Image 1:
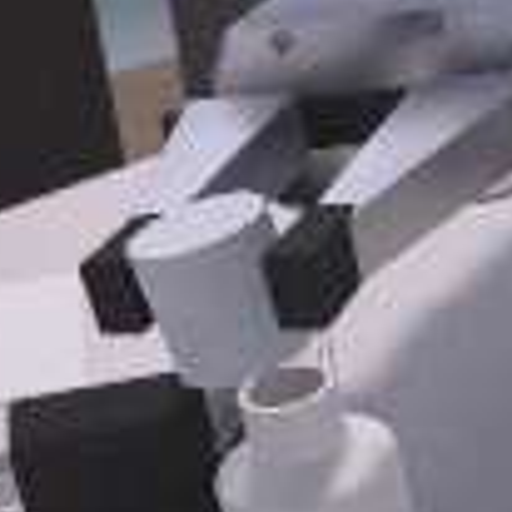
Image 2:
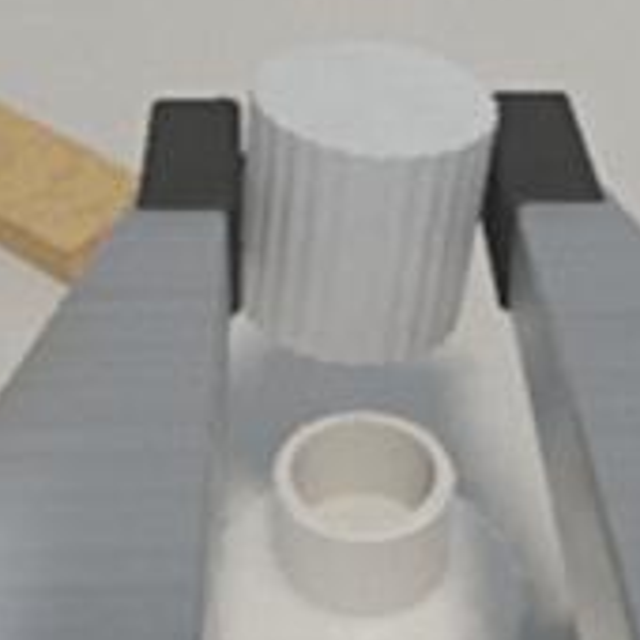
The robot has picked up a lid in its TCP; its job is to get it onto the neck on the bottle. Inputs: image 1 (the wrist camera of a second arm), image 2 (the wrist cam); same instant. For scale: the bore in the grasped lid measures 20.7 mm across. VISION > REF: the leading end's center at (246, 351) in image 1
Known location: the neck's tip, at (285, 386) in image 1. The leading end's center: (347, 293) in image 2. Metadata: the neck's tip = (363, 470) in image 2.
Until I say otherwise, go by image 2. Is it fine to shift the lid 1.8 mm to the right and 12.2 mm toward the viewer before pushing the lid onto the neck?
Not yet. Tilt the lid's back end 6 degrees to the left, pivoting on its leading end. Then make that move, and push it straight on.
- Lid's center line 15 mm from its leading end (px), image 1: (215, 275)
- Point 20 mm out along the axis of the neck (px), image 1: (259, 290)
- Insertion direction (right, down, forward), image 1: [0.19, 0.83, 0.52]
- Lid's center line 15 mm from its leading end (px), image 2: (363, 175)
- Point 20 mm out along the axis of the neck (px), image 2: (364, 320)
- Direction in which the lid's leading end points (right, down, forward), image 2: [-0.08, 0.87, 0.49]
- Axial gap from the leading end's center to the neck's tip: 14.1 mm
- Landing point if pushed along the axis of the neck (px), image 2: (347, 393)
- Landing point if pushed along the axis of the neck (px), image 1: (265, 420)
